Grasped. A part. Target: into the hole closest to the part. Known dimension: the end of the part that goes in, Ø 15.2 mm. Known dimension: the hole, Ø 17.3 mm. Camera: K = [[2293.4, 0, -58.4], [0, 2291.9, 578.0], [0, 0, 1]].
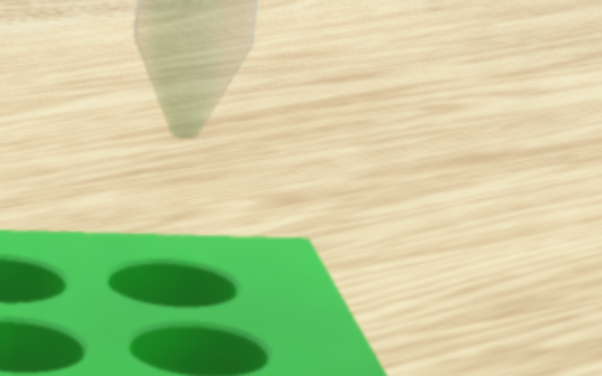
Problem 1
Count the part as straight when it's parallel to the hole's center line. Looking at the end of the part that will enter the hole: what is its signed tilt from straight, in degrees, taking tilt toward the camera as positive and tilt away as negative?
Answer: -13°
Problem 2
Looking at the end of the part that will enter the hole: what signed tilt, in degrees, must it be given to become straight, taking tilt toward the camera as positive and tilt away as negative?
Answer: 13°
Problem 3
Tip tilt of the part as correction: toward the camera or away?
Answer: As correction, the tip should be tilted 13° toward the camera.
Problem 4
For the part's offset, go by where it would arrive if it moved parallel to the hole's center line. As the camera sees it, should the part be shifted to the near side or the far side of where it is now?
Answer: the near side
